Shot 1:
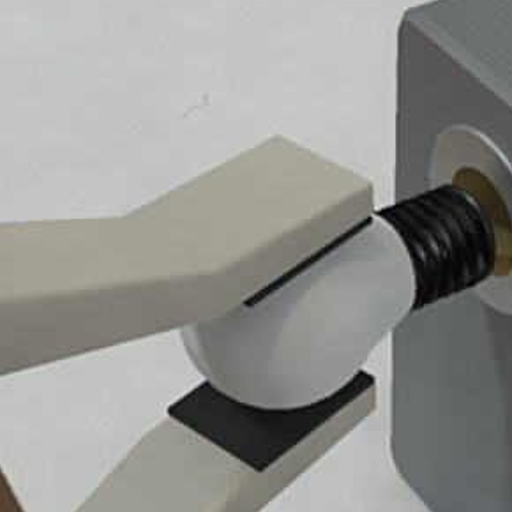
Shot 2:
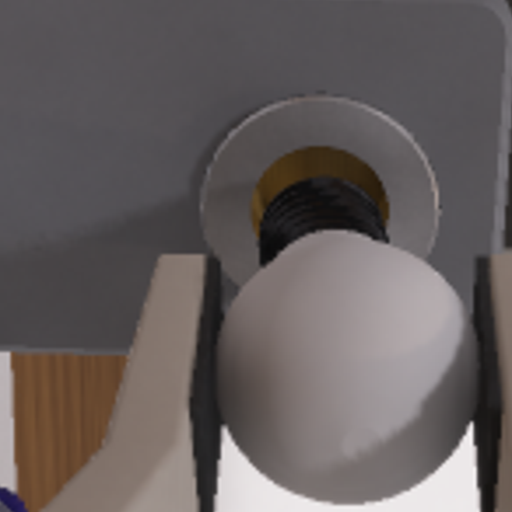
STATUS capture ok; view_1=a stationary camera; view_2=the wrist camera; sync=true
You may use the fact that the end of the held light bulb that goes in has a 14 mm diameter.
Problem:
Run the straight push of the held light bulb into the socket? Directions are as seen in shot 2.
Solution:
No. Swing the held light bulb's rear end 7° to the left and 6° nearer to the camera, pivoting on its leading end. Move the held light bulb 1 mm nearer to the camera. Then slide it straight in.
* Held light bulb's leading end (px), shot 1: (463, 233)
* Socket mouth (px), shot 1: (482, 221)
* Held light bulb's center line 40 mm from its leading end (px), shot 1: (207, 334)
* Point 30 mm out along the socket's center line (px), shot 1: (283, 300)
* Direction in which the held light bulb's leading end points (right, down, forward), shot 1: [0.75, -0.25, 0.60]
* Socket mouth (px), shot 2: (319, 212)
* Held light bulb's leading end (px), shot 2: (320, 230)
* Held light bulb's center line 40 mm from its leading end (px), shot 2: (359, 433)
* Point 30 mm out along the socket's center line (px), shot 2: (311, 317)
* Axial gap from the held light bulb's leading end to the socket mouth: 4 mm
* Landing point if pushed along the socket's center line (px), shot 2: (321, 219)
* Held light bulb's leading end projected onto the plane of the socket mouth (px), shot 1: (486, 224)
